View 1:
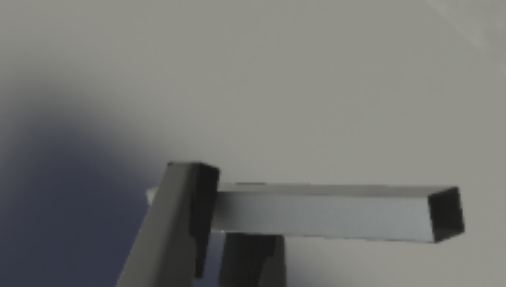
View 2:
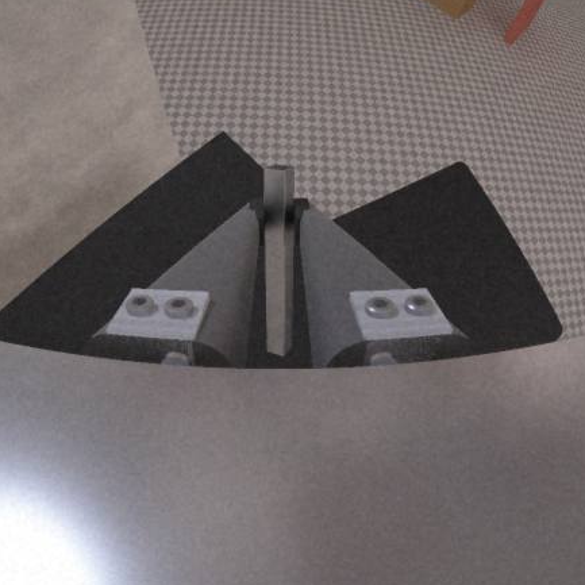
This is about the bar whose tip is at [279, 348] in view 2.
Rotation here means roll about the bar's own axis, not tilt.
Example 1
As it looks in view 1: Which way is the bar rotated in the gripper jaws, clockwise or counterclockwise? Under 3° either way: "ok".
counterclockwise
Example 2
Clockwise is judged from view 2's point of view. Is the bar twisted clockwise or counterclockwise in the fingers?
clockwise
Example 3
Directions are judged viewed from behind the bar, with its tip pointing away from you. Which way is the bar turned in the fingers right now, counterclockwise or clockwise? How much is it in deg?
clockwise, 26°
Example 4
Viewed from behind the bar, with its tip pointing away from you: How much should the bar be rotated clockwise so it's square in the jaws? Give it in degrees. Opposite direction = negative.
-26
